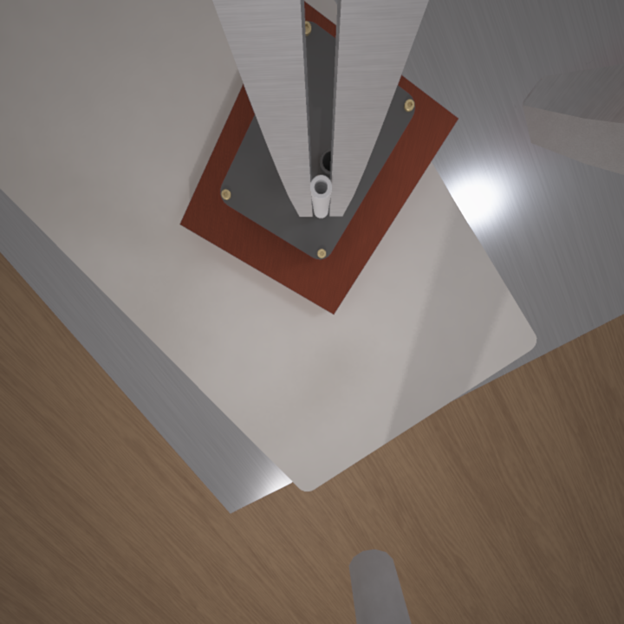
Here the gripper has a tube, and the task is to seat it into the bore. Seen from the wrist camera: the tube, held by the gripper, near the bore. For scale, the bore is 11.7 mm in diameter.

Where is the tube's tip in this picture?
[321, 210]
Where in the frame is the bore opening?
[331, 161]
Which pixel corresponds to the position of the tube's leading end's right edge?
[328, 210]
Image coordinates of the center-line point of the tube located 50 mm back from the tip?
[321, 191]
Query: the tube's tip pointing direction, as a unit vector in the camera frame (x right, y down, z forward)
[0.04, -0.23, 0.97]
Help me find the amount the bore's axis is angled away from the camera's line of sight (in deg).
19°
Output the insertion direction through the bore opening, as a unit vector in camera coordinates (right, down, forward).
[-0.01, -0.23, 0.97]
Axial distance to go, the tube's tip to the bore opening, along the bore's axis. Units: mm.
0.4 mm
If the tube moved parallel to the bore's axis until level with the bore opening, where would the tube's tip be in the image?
[321, 210]
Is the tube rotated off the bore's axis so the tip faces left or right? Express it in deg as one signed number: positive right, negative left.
+3
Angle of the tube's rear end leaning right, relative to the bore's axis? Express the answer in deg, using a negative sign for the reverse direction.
-3
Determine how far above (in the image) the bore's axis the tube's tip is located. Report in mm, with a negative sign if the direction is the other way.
-29.0
